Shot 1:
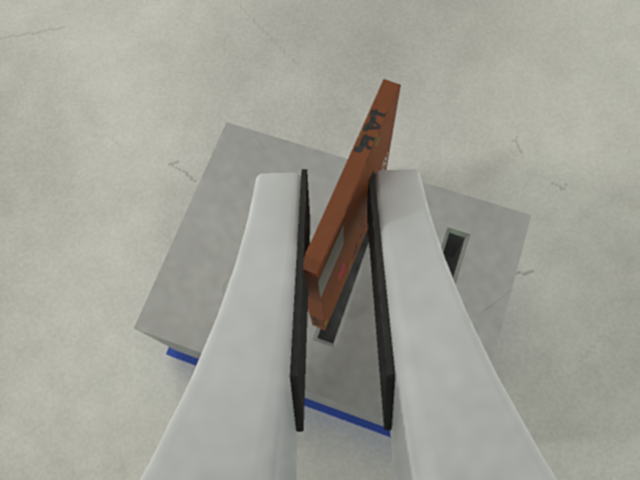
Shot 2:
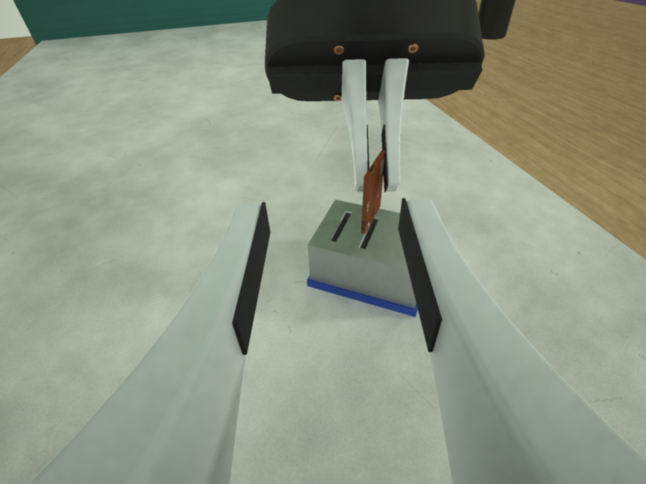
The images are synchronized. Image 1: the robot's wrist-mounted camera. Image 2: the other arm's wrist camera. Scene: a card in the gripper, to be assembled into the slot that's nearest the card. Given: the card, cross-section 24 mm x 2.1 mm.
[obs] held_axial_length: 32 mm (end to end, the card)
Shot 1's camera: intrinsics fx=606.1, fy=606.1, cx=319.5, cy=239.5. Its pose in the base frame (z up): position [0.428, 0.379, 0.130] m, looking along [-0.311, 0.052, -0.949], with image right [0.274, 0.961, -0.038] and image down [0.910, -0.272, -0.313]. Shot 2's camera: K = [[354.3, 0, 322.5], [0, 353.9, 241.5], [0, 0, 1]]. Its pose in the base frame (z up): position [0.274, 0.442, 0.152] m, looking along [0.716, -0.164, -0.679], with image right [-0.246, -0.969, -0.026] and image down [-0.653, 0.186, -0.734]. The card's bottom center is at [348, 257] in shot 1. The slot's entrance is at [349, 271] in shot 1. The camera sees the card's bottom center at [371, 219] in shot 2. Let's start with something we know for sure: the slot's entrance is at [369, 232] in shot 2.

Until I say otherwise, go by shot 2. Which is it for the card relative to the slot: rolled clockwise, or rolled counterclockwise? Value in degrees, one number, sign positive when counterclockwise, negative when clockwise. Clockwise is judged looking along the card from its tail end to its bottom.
-3
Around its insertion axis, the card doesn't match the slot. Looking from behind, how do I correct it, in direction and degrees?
Counter-clockwise by 3°
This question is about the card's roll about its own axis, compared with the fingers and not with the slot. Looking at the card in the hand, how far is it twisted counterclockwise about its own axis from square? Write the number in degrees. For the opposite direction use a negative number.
-24
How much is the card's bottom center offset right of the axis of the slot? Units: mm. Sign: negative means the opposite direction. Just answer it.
0.2
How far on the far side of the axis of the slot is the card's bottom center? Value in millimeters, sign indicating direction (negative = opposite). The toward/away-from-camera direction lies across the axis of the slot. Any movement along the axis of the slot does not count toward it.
0.1
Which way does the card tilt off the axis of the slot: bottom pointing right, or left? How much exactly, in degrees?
0°
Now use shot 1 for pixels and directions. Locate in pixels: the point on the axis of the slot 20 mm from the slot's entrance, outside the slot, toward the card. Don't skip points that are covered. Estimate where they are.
[350, 233]
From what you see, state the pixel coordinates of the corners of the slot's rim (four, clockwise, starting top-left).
[364, 204], [380, 209], [333, 343], [316, 337]
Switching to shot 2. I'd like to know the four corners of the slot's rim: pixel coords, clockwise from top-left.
[373, 217], [378, 218], [365, 248], [359, 247]
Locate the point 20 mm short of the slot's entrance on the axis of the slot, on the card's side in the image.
[372, 200]
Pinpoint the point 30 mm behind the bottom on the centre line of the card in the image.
[375, 166]
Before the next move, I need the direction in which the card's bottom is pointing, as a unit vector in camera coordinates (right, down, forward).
[0.03, 0.74, 0.68]
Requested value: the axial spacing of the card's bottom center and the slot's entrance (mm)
8.5 mm
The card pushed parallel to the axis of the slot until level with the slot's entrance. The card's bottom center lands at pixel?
[369, 232]
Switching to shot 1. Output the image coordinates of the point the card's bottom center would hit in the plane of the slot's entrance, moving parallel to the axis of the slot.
[348, 271]
